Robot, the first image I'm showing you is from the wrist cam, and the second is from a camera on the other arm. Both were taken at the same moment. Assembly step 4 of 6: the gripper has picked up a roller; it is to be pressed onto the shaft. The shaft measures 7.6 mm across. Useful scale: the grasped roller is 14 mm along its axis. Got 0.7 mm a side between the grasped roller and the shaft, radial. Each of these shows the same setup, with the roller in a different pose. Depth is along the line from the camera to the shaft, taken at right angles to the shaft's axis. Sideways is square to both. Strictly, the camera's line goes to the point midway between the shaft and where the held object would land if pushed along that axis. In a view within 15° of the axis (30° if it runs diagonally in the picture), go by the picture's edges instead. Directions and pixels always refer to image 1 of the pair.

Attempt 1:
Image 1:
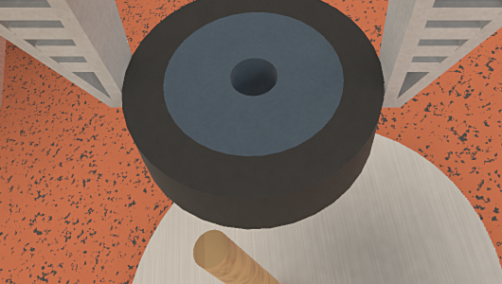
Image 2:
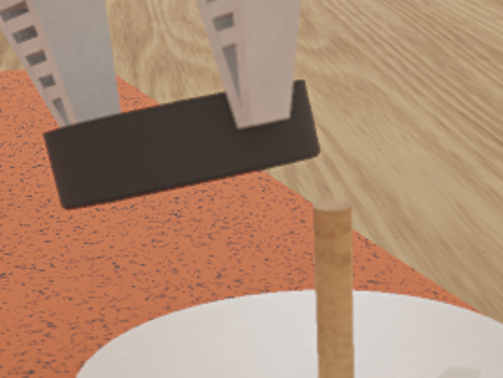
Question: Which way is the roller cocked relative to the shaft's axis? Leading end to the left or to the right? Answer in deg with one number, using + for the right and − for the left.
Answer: -12.8
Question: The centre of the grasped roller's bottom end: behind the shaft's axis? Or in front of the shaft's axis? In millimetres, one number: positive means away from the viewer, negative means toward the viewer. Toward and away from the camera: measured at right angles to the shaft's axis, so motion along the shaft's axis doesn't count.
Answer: 11
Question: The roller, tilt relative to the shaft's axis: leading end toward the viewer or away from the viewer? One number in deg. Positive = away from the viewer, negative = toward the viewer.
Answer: 11.6
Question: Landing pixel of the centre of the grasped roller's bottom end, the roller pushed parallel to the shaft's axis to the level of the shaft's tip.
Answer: (269, 134)
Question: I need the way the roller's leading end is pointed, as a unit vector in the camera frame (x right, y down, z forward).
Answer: [0.00, 0.60, 0.80]

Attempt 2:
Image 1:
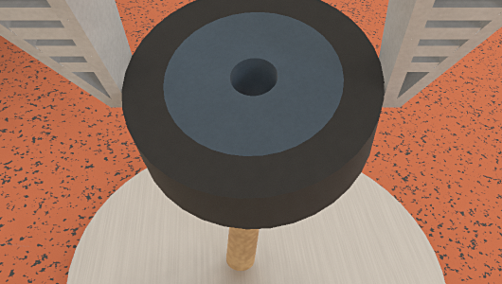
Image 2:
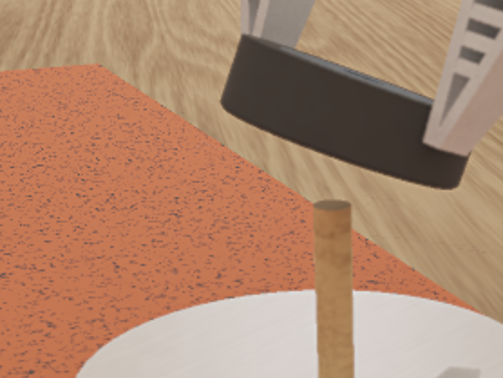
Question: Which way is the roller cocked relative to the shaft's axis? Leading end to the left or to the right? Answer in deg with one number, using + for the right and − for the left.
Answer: 6.8
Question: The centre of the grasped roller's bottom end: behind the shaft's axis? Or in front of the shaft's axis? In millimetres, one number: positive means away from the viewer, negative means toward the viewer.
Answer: -2
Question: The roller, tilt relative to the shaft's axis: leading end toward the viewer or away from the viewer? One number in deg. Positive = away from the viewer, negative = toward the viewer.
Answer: 20.7
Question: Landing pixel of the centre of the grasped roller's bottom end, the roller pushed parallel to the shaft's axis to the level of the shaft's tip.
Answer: (252, 157)
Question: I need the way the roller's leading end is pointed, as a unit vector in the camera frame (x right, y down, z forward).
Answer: [0.00, 0.60, 0.80]

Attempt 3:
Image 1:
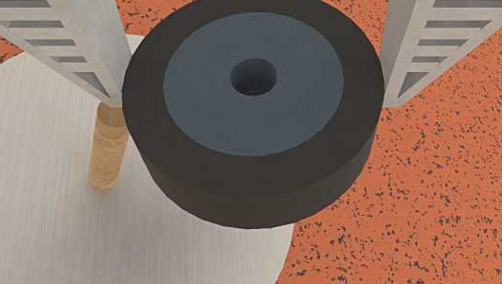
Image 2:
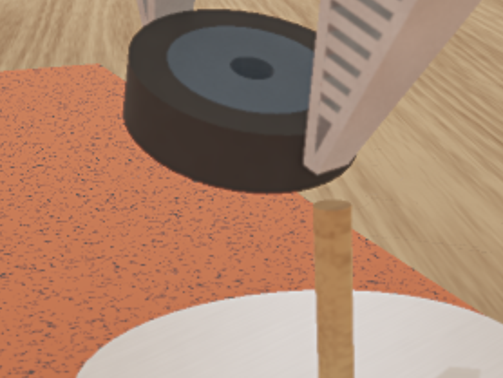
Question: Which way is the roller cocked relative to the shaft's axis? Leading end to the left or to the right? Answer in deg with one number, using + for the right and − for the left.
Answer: 21.6
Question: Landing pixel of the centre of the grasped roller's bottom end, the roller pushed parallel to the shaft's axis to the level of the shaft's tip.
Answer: (243, 138)
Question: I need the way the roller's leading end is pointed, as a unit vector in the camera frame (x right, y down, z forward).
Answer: [0.00, 0.60, 0.80]

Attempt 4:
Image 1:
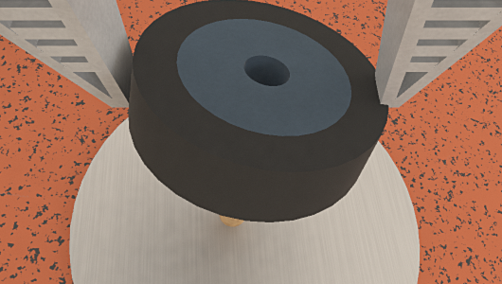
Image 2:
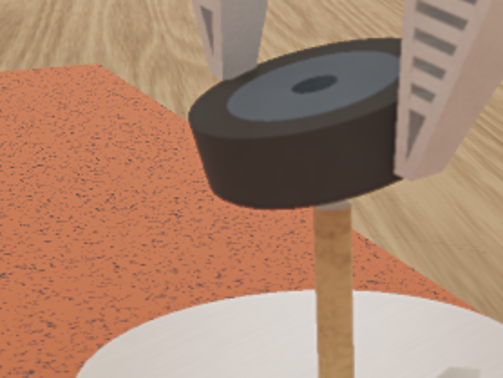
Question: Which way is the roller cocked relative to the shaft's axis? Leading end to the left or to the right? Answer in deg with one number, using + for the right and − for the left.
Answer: -0.6
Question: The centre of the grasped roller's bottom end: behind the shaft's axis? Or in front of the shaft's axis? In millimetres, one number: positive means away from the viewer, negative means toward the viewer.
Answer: 1
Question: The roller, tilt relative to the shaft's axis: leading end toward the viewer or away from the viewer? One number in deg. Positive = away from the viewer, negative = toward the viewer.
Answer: -14.4
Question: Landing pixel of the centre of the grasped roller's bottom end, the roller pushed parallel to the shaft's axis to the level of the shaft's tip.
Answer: (244, 147)
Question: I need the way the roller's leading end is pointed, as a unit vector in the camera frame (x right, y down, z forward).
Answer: [-0.26, 0.75, 0.61]

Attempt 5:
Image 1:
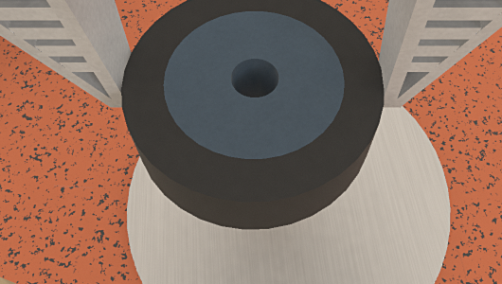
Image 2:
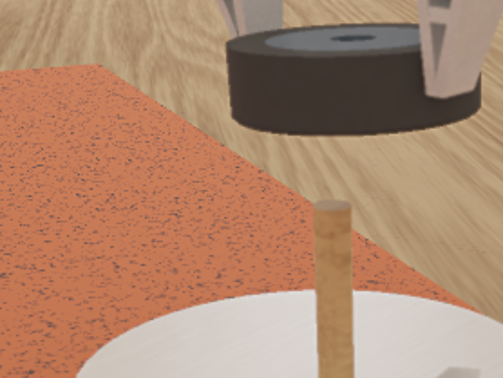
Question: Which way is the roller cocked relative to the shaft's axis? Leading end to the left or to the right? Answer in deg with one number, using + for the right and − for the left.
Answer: -2.8
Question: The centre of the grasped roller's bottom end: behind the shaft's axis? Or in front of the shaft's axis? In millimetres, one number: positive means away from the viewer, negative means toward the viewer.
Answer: -7
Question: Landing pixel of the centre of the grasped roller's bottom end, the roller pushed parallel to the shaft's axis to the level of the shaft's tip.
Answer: (259, 153)
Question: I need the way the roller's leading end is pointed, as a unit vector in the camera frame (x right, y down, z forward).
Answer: [-0.05, 0.57, 0.82]
